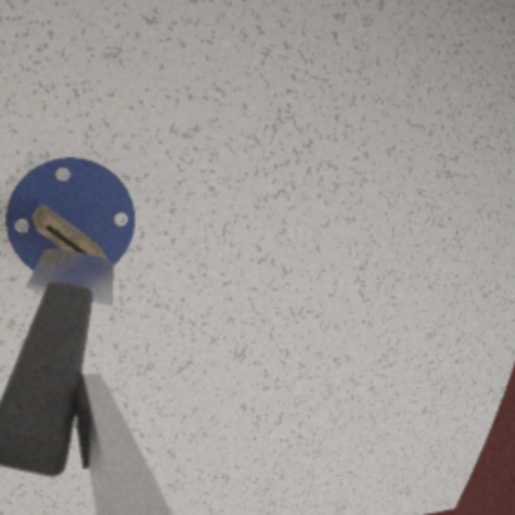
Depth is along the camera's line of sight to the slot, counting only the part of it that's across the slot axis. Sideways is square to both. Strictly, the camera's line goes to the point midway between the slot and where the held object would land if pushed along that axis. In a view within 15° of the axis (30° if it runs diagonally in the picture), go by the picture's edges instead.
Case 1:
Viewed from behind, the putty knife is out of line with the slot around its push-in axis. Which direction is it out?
Counterclockwise

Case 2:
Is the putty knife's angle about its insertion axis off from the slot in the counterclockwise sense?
Yes.

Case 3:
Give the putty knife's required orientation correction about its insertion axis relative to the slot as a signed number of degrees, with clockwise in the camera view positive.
29°

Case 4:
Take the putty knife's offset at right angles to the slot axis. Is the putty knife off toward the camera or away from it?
away

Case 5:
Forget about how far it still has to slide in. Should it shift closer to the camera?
Yes

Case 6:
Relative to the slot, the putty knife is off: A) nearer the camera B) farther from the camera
B

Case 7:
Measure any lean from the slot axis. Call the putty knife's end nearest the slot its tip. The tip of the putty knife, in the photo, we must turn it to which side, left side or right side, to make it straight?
left

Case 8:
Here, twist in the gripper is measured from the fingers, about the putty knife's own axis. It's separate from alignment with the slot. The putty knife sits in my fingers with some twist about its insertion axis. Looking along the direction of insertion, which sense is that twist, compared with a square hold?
Clockwise

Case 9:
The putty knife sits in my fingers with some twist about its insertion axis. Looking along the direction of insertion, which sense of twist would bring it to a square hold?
Counterclockwise
